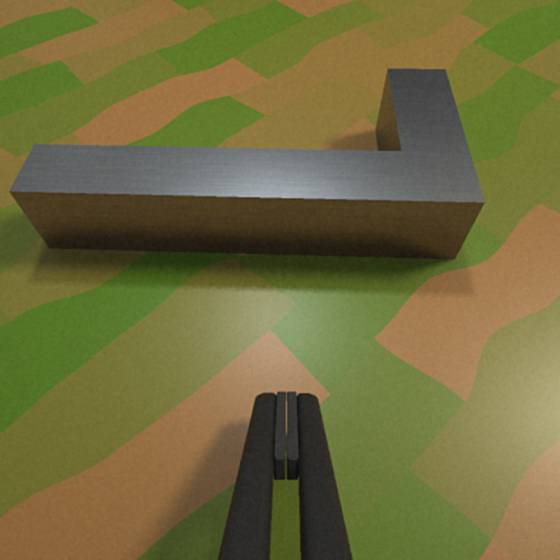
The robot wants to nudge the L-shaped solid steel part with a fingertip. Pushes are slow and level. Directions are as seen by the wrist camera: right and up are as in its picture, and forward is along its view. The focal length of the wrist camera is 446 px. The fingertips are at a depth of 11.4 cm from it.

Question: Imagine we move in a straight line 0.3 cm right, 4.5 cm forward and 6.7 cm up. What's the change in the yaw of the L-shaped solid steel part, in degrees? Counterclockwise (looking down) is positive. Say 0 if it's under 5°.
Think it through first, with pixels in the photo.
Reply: The push goes from (286, 400) to (293, 179).
In the photo, it goes mostly up.
The center of mass is at (294, 185). Projected to the push's height, it's at (294, 193).
The push's line passes through the center of mass.
Pushing up, through the center of mass, slides it with almost no turn.
Answer: 0

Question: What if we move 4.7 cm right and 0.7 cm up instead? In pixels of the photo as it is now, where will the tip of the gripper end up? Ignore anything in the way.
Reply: (471, 375)
